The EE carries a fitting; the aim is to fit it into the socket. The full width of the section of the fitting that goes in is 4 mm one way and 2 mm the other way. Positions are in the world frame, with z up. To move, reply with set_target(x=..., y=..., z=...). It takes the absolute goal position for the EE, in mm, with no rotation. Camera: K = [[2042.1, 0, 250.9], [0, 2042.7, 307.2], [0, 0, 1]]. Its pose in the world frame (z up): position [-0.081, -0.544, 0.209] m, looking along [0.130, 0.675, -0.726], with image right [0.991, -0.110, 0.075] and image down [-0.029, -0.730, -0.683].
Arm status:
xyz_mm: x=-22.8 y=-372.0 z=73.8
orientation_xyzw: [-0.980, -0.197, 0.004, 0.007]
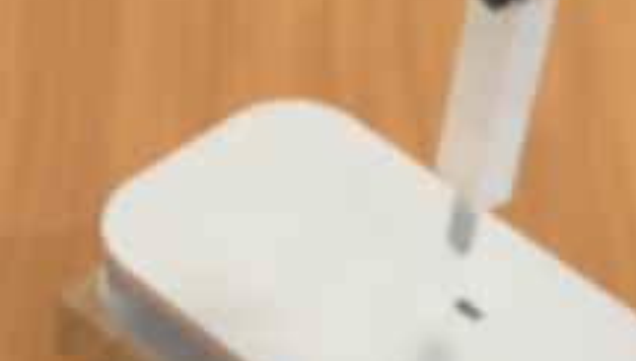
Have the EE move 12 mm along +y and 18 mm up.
set_target(x=-22.8, y=-360.0, z=91.8)
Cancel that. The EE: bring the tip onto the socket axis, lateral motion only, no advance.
set_target(x=-20.4, y=-373.9, z=73.8)
